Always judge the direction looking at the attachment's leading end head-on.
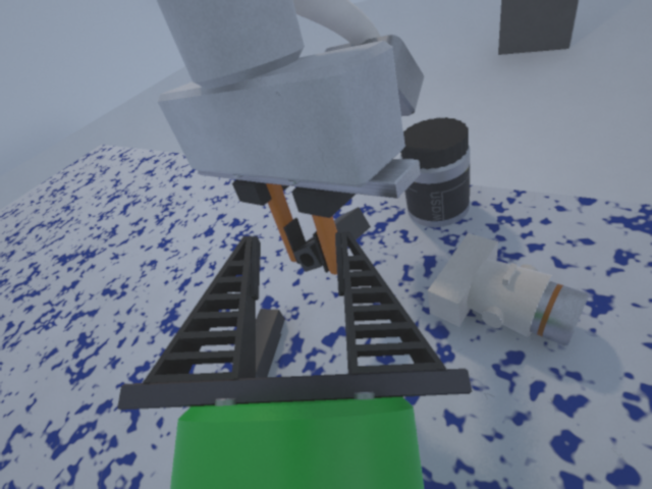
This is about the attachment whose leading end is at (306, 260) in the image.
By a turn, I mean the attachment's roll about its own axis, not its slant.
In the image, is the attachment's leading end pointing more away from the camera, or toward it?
Toward
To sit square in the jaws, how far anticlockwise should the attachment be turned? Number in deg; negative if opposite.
-28.0
